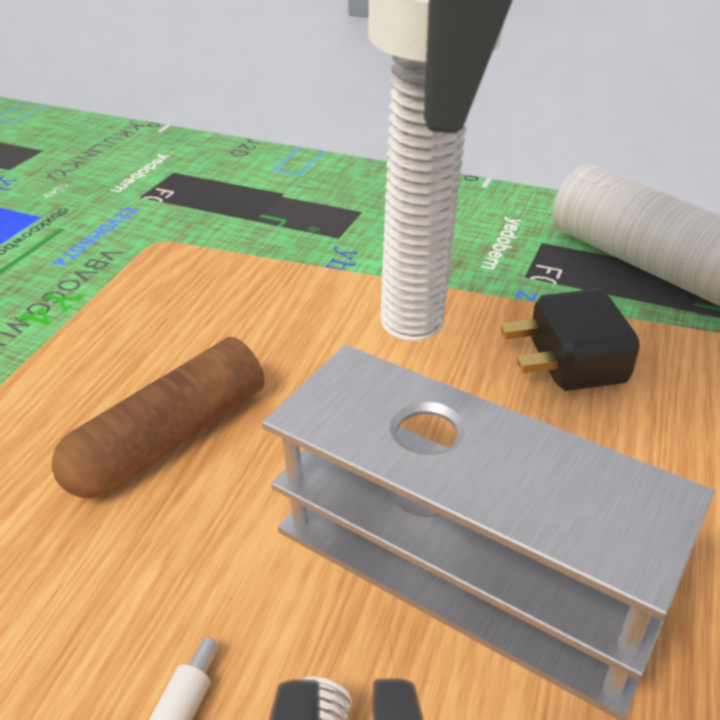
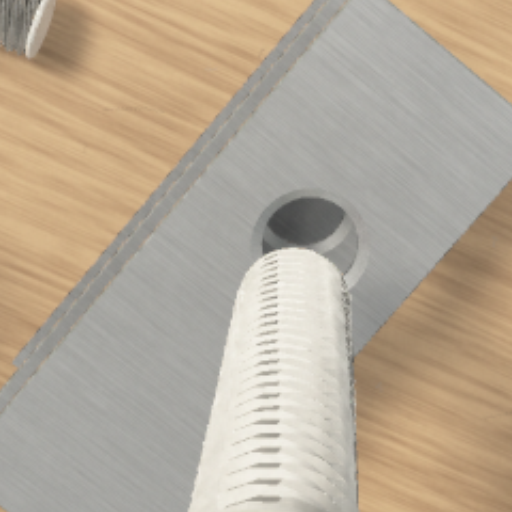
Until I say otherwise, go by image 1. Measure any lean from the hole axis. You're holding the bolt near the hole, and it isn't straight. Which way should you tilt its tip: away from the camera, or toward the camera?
toward
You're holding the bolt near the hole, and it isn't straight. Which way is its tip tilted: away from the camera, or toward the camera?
away
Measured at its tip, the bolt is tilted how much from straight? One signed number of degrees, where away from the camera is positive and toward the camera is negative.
+4°
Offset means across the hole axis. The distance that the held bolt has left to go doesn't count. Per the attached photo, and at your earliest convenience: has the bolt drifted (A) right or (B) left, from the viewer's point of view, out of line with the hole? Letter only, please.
B
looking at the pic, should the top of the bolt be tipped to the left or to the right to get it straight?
left
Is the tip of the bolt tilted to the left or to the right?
The tip is tilted to the left.
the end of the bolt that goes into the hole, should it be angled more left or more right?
right
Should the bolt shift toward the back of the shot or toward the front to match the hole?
Toward the back
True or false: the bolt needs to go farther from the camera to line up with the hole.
True
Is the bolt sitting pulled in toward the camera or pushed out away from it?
Pulled in toward the camera, 5.4 mm.
